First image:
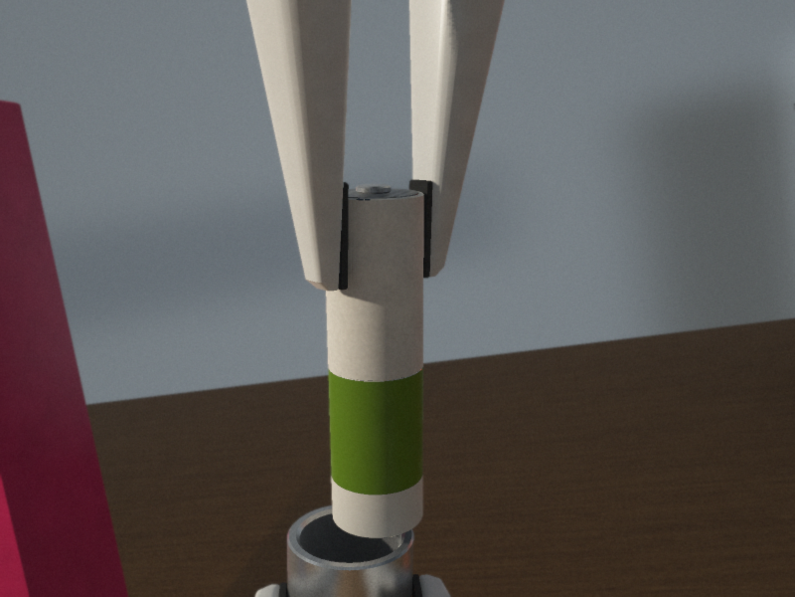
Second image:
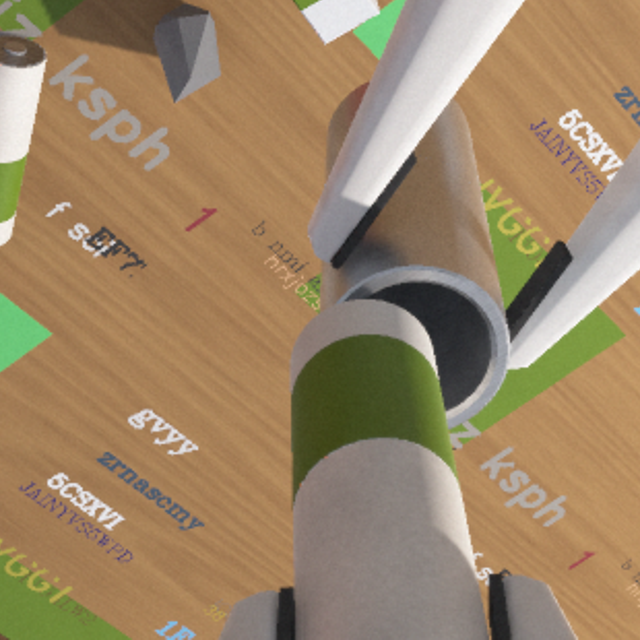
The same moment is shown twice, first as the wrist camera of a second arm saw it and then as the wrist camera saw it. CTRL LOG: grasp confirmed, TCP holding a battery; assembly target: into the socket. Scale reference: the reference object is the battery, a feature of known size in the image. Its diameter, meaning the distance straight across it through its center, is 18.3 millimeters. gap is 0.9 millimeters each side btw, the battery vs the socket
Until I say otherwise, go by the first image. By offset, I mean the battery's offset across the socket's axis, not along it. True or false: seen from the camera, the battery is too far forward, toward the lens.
False
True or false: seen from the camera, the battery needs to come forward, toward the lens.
True
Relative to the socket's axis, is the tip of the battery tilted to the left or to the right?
Right
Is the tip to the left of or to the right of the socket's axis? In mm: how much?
Right, 5.3 mm
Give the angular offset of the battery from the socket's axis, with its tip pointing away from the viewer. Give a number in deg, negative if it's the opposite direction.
+2
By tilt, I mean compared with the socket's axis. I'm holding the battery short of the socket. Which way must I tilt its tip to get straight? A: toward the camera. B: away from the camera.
A
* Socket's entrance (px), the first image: (350, 532)
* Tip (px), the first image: (377, 514)
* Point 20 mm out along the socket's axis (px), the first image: (351, 437)
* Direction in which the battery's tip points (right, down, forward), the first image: [0.00, 0.97, 0.24]
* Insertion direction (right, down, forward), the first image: [-0.02, 0.98, 0.20]
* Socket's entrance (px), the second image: (414, 354)
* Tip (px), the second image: (362, 362)
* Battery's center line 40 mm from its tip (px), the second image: (383, 559)
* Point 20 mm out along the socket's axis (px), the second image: (421, 442)
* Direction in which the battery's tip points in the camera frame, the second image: [-0.13, -0.29, 0.95]
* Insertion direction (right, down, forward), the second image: [-0.08, -0.30, 0.95]
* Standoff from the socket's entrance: 1.7 mm
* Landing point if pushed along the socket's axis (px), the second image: (362, 355)
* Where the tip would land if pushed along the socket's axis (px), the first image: (377, 522)
